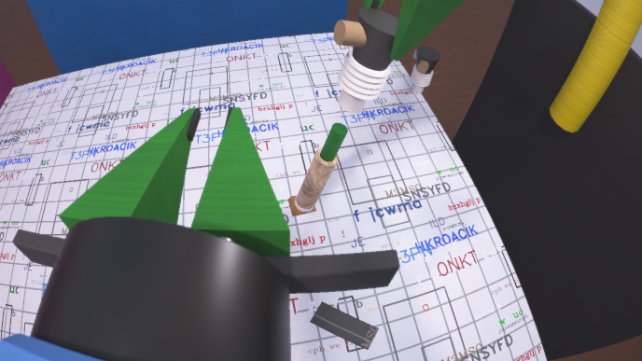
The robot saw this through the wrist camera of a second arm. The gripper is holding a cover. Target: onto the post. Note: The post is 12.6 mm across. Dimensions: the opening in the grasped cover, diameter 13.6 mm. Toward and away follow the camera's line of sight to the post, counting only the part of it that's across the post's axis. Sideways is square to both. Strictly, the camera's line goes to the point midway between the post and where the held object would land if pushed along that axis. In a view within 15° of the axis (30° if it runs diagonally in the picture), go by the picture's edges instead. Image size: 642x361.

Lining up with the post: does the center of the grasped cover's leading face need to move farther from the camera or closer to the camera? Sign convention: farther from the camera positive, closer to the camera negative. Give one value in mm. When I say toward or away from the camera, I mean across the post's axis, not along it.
+7
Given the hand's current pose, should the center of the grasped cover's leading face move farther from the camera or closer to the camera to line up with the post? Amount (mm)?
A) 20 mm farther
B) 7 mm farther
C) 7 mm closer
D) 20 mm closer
B
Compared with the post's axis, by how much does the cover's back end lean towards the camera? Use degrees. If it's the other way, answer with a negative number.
0.0
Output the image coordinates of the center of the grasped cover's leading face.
(350, 104)
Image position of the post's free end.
(340, 128)
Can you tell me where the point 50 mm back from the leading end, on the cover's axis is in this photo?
(377, 41)
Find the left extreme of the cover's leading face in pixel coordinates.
(338, 99)
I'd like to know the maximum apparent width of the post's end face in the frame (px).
17 px
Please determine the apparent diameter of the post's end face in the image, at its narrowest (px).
11 px
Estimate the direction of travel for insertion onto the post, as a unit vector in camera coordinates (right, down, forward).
[-0.22, 0.70, 0.68]
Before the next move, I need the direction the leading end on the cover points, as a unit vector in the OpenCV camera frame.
[-0.22, 0.70, 0.68]
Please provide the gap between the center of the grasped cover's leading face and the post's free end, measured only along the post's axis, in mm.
29 mm
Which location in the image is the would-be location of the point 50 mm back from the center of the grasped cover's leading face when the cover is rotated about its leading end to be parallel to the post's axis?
(377, 41)
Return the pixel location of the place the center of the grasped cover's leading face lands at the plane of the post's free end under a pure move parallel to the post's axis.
(336, 134)
